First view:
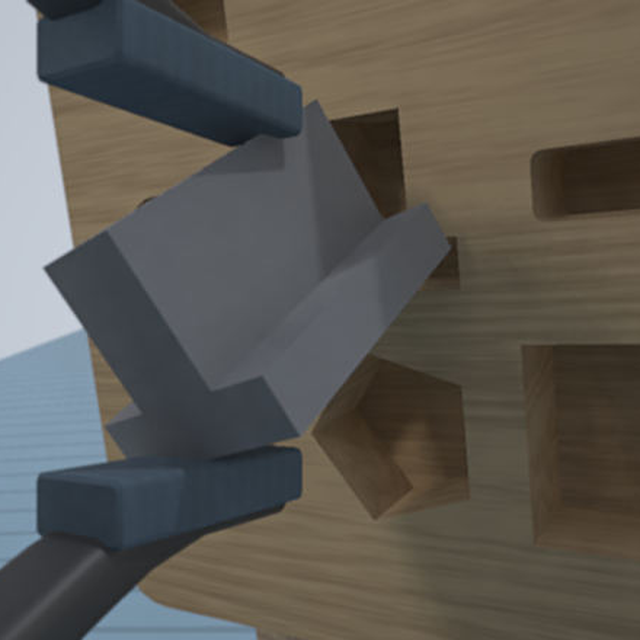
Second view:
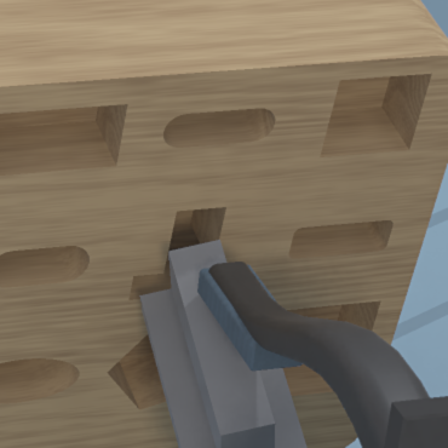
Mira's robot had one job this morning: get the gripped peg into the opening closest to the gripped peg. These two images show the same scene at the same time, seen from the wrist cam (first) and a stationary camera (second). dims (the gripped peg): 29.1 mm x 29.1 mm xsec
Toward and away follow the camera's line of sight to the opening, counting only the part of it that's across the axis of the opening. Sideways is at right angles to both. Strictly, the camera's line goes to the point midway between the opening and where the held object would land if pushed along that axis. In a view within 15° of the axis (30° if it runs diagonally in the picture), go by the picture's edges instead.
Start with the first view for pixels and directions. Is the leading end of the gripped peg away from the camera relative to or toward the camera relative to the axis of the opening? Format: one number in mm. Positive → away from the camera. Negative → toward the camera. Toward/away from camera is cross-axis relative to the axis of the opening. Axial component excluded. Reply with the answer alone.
2.2

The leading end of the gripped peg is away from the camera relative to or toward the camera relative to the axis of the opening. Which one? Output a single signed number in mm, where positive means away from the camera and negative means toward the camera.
2.2

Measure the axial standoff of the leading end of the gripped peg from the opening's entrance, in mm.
8.6 mm

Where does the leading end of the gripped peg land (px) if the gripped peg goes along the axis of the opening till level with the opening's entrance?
(357, 196)

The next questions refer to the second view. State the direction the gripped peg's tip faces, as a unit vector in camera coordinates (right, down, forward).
[-0.17, -0.83, 0.53]

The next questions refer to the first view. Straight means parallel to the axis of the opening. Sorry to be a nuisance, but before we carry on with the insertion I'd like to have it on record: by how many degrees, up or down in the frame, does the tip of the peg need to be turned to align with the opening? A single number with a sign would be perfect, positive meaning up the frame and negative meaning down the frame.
-18°

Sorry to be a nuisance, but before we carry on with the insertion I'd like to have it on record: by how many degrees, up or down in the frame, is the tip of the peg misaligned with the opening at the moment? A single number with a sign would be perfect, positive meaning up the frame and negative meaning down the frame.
+18°

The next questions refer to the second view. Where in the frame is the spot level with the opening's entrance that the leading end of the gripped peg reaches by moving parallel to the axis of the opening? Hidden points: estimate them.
(184, 248)

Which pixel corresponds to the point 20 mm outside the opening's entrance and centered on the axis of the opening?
(218, 306)

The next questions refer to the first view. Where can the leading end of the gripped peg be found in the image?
(332, 199)

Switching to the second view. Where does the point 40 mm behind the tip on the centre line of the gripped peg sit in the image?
(237, 416)

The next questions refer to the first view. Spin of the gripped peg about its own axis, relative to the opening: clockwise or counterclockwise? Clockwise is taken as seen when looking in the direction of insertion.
Counterclockwise

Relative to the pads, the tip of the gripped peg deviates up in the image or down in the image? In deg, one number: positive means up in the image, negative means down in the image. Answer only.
30

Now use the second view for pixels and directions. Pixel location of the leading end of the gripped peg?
(195, 271)

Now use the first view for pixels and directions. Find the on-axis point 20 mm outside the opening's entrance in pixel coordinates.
(308, 213)

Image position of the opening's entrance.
(370, 205)

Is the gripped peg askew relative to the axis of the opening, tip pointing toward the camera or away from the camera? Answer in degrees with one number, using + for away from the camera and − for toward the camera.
0

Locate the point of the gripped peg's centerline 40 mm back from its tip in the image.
(190, 319)

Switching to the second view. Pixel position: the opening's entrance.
(192, 252)

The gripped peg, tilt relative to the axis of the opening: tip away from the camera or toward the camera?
Toward

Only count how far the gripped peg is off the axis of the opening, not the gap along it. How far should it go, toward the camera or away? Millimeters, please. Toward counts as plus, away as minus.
-2.5 mm
